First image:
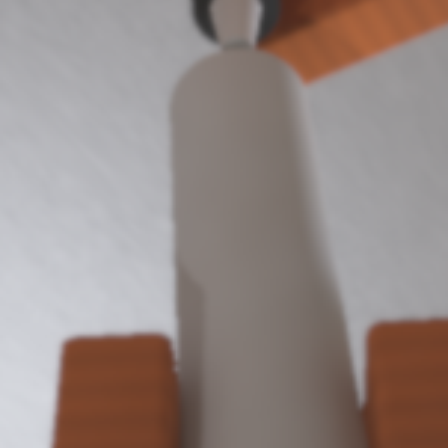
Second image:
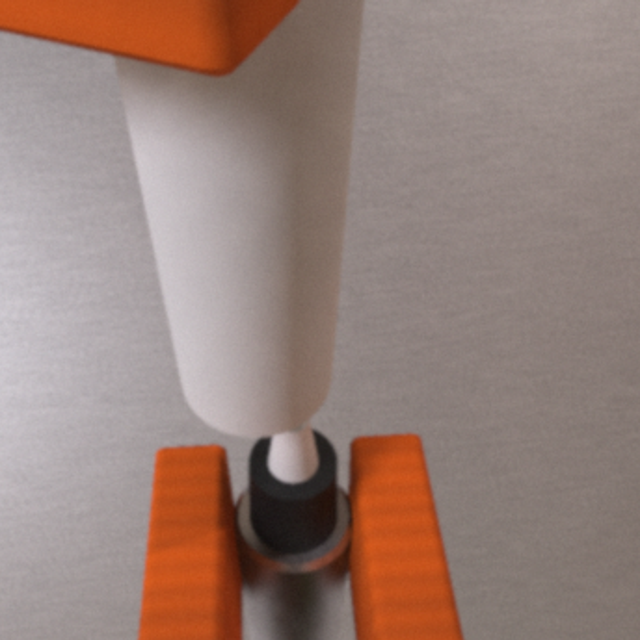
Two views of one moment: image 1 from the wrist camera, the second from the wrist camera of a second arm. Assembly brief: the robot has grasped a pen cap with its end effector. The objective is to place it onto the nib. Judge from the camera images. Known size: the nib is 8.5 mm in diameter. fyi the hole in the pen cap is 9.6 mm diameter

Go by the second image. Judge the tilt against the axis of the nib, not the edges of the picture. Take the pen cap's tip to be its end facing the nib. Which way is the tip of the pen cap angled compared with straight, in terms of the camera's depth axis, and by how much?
Away from the camera, 3°
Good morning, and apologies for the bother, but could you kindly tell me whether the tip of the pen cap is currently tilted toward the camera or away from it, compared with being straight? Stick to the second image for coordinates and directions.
Away
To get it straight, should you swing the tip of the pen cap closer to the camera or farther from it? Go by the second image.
closer
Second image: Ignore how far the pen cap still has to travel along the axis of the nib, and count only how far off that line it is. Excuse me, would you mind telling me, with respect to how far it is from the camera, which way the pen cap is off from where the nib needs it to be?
Too far from the camera
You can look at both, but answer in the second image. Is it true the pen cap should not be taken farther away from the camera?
Yes
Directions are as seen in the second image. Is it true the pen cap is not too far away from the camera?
No
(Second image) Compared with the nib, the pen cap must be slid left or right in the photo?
Right
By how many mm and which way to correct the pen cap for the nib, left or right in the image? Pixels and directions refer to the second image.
2.7 mm right
